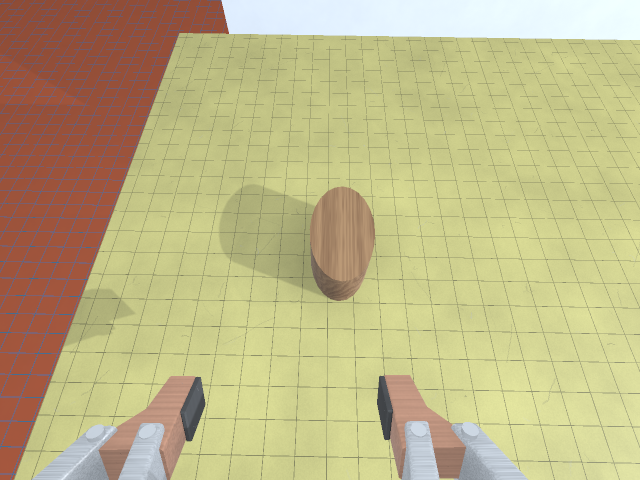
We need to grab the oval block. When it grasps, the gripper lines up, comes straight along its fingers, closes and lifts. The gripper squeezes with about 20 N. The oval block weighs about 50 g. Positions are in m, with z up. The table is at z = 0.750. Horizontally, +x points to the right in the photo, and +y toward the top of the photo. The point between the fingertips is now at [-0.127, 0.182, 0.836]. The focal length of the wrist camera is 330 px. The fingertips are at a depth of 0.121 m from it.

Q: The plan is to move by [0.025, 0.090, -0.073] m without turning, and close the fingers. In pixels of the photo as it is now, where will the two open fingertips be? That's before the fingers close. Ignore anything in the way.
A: [293, 253] and [386, 253]

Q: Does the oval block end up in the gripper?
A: Yes

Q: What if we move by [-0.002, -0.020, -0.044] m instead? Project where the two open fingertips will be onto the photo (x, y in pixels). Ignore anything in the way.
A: [221, 444] and [361, 443]

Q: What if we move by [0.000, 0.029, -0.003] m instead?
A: [217, 314] and [370, 313]

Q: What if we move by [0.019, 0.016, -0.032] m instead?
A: [269, 357] and [403, 356]

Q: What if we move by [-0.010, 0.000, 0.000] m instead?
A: [175, 390] and [349, 389]

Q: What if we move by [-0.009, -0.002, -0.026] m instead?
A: [199, 400] and [347, 399]

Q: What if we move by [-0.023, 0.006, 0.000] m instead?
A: [145, 373] and [316, 372]

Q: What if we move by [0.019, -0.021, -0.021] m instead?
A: [259, 453] and [421, 452]
